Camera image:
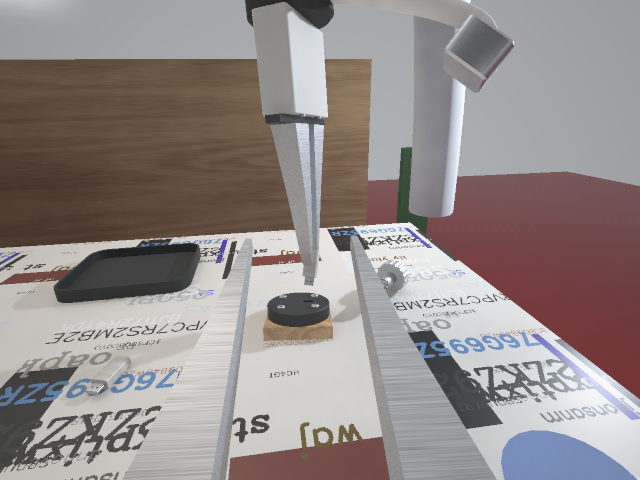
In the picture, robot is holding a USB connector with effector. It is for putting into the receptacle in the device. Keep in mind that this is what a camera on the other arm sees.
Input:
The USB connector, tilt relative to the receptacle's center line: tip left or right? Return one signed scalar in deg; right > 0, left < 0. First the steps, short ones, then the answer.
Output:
Tip at [308, 285]
20 mm back along its center line: [311, 261]
If it were straight, that would be at [308, 262]
The difference has a component of 3.5 px right
At about 1.2 px/mm, that's 3.5 / 1.2 = 2.9 mm
Its back end leans asin(2.9 / 20) = 8° that way, so its tip points left
=> -8
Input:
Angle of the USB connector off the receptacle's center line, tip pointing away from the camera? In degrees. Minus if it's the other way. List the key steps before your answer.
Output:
If it were straight, the USB connector would be seen about 72° from end-on
It's seen about 86° from end-on
Its back end leans 86 - 72 = 14° farther from the camera, so its tip points closer to the camera
=> -14
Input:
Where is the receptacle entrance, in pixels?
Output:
[308, 301]
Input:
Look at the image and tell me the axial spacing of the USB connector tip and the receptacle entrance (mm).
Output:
13.7 mm
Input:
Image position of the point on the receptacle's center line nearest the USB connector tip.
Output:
[307, 285]
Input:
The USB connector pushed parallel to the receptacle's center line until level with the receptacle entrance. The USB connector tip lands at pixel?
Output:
[309, 300]
